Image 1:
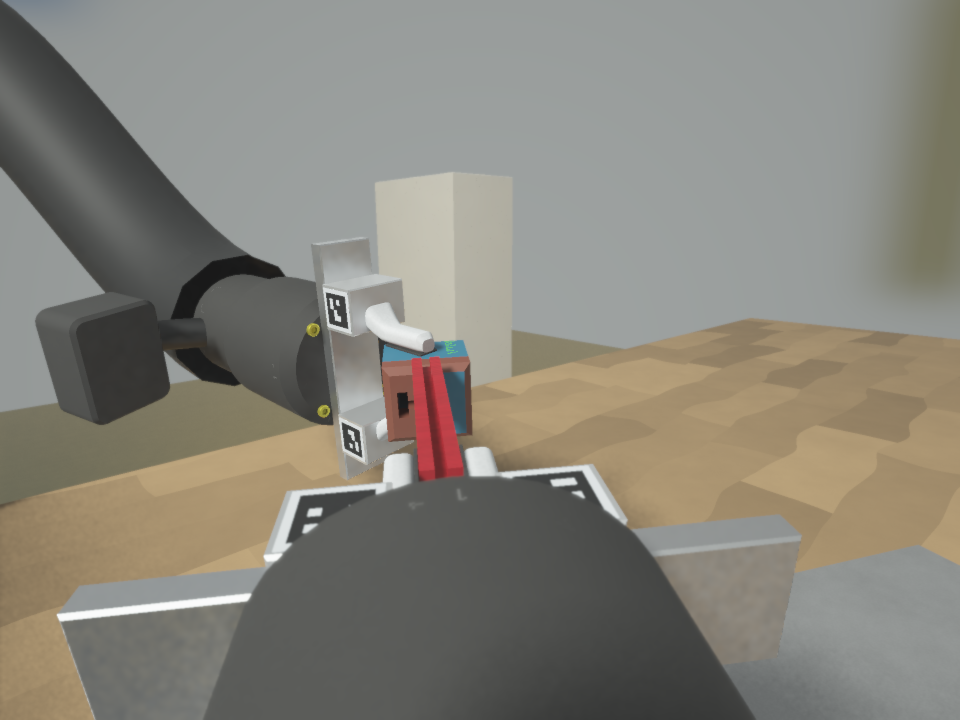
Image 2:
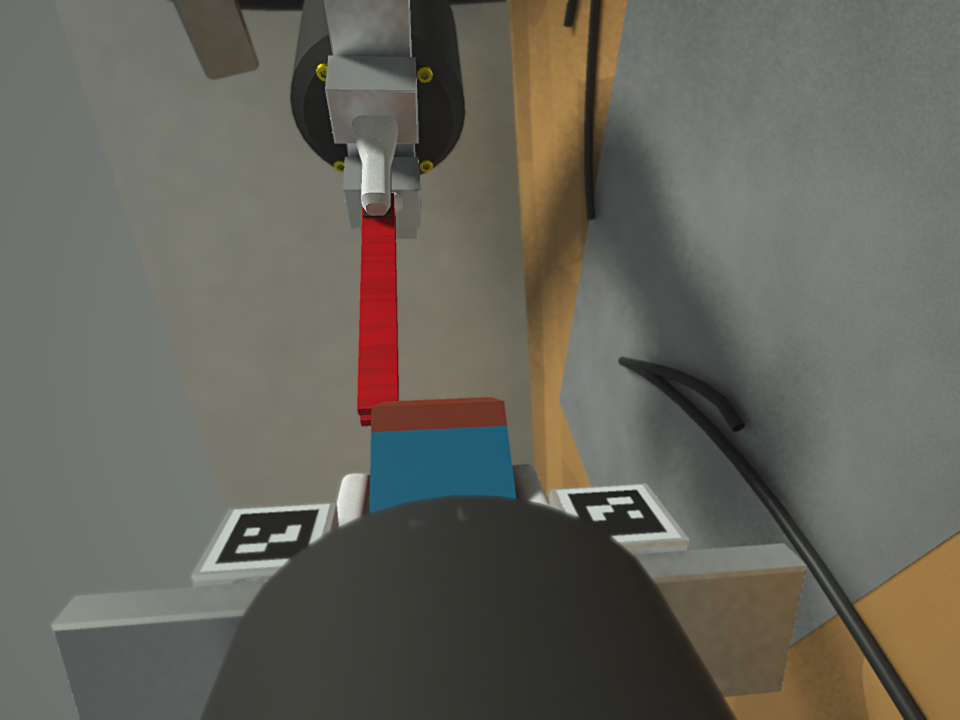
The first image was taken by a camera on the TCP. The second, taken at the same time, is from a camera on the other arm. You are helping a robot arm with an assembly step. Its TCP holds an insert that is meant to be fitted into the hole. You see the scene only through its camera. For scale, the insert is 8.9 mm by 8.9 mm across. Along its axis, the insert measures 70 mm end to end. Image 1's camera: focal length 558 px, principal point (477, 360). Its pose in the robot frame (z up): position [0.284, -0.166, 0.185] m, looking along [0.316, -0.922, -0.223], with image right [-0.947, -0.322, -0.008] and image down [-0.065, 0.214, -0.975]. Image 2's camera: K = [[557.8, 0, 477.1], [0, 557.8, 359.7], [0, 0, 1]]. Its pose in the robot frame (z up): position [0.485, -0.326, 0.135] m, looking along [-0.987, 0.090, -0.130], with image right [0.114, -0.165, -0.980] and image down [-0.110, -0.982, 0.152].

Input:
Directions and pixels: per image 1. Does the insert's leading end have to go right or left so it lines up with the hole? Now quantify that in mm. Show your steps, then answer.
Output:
Tip at (426, 370), hole at (411, 404)
Gap along the axis ≈ 2.4 mm
Pushed straight in, it lands at (425, 367)
Its miss has a component of 16.2 px right
Scale that way ≈ 3.08 px/mm
Offset = 16.2 / 3.08 = 5.3 mm
Answer: Left, 5.3 mm

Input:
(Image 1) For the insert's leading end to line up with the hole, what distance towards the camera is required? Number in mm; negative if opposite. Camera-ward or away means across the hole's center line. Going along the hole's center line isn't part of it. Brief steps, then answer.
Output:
Image 1: tip at (426, 370), hole at (411, 404)
Image 2: tip at (378, 416), hole at (434, 413)
Let g be the gap along the axis, d the offset away from image 1's camera, and s the offset to the right in image 1
s ≈ 5.3 mm
In image 1 it looks -10.7 mm out along the axis: 0.41 g + 0.91 d - 0.03 s = -10.7
In image 2 it looks -0.1 mm out along the axis: 0.9 g - 0.01 d - 0.44 s = -0.1
Solving: g = 2.3 mm, d = -12.6 mm
Answer: -12.6

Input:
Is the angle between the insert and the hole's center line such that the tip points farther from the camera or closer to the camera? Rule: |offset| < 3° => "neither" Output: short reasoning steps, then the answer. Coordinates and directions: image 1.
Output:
If it were straight, the insert would be seen about 21° from end-on
It's seen about 20° from end-on
Its back end leans 21 - 20 = 1° closer to the camera, so its tip points farther from the camera
Answer: neither
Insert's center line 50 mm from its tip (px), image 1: (436, 442)
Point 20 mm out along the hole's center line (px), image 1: (412, 432)
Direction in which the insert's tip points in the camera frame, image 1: [-0.13, -0.32, 0.94]
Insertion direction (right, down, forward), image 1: [-0.12, -0.33, 0.94]
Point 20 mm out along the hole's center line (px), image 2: (431, 337)
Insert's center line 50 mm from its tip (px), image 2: (379, 254)
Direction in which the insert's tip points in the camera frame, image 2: [0.09, 0.84, -0.53]
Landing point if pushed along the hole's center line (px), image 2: (378, 426)
